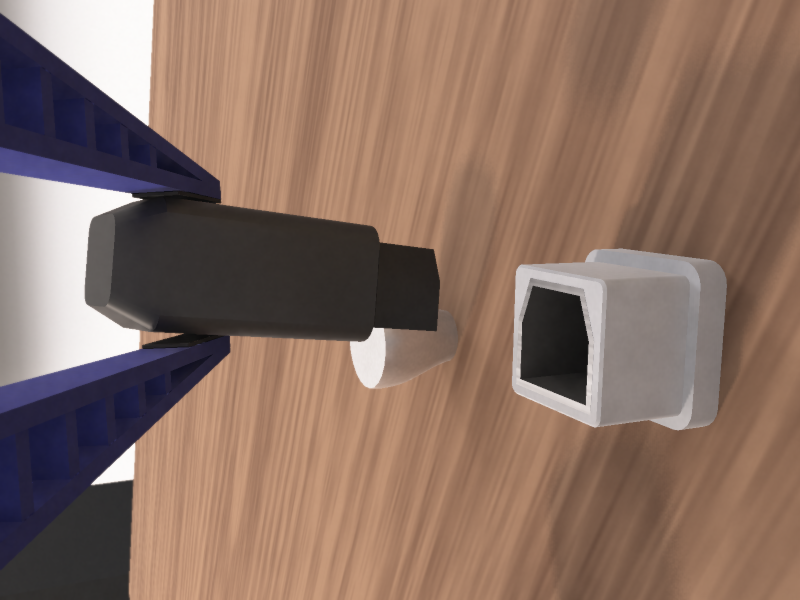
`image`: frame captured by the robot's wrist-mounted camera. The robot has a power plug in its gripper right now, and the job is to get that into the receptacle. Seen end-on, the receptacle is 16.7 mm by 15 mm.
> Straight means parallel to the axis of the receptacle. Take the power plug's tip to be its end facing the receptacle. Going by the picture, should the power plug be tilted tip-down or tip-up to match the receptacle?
tip-up
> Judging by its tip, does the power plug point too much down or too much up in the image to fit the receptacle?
down
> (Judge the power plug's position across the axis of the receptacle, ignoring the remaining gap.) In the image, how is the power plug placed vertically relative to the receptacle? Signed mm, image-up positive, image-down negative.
+10 mm
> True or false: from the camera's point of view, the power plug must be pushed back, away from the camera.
False
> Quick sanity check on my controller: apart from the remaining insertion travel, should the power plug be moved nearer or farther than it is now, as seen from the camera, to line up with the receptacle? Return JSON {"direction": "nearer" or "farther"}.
{"direction": "nearer"}
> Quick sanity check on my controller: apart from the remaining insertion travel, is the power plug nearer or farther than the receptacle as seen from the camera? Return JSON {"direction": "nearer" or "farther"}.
{"direction": "farther"}
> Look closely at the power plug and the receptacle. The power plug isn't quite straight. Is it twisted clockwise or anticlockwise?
anticlockwise
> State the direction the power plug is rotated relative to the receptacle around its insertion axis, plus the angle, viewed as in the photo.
counterclockwise, 7°
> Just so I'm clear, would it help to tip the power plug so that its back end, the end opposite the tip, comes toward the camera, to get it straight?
No
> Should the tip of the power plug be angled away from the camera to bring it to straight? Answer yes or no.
no
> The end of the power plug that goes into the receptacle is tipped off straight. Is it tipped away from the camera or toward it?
away
